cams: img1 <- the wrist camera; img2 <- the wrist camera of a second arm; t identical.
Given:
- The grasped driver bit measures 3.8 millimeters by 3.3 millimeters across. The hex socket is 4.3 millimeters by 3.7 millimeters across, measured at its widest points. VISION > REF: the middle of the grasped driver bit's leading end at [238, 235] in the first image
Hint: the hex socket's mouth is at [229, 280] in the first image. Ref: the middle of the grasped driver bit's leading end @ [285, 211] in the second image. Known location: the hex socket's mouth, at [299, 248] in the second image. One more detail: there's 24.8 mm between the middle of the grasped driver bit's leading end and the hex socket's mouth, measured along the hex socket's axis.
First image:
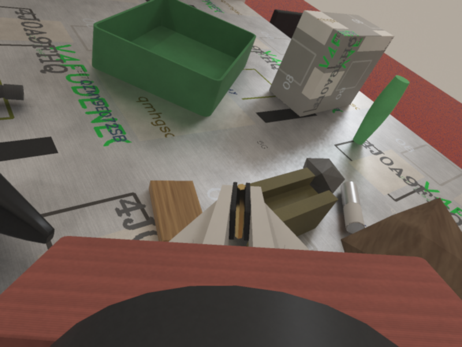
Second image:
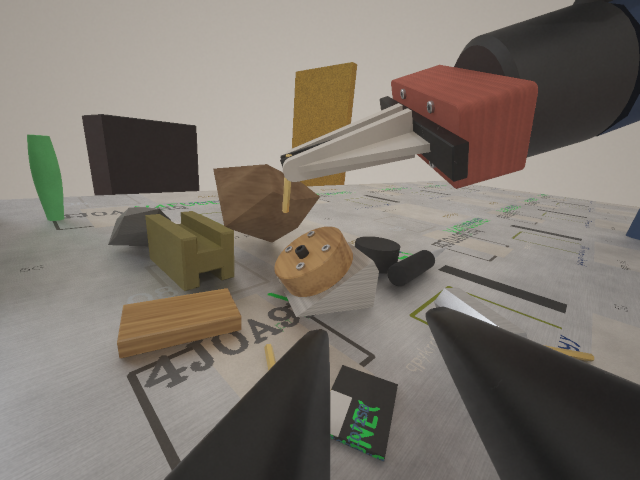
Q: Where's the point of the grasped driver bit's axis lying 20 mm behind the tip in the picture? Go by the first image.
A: [240, 207]
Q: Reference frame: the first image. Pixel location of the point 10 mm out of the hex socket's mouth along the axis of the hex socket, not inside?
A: [233, 261]
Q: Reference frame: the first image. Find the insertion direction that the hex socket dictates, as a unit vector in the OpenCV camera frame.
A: [-0.17, 0.98, 0.13]
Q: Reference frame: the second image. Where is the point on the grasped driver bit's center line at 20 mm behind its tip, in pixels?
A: [287, 178]
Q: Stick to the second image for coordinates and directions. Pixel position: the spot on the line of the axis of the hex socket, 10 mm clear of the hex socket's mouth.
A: [291, 235]
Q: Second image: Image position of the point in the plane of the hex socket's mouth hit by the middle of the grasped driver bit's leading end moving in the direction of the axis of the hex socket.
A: [306, 244]
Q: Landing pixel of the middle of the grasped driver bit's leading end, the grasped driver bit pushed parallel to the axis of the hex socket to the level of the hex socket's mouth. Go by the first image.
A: [230, 284]
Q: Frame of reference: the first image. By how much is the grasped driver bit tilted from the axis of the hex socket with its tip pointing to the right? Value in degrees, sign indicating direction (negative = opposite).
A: 5
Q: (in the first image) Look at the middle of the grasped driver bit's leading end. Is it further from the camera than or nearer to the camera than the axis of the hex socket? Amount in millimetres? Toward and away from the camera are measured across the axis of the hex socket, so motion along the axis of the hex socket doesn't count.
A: 5.1 mm nearer
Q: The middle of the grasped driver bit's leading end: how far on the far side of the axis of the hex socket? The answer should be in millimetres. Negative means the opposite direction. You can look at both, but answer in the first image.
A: -5.1
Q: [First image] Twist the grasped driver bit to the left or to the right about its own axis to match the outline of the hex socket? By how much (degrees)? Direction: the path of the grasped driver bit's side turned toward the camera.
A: Hard to tell from this view: somewhere between 15° left and 24° right. A closer look or another angle would help.
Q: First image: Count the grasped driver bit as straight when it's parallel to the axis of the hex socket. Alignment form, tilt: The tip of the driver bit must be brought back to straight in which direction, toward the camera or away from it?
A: The tip must be brought back 36° toward the camera.
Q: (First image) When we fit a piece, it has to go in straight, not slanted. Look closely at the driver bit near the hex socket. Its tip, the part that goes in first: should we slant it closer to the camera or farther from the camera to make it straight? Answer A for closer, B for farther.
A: A
